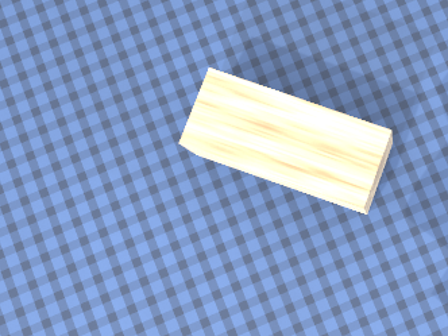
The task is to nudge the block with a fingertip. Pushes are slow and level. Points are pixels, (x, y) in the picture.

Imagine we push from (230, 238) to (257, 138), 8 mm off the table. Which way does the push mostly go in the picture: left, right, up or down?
up

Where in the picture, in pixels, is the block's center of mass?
(290, 143)

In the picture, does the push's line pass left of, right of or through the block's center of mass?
Left of it

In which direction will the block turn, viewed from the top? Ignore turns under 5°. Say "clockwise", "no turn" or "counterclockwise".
clockwise
